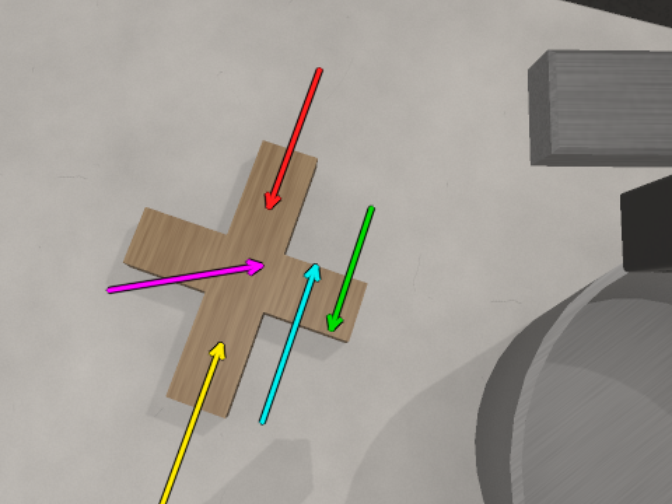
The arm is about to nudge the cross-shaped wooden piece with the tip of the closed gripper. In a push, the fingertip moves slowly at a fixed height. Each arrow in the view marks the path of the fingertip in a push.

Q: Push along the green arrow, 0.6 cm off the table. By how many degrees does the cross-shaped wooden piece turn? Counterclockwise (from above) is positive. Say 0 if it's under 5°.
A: -29
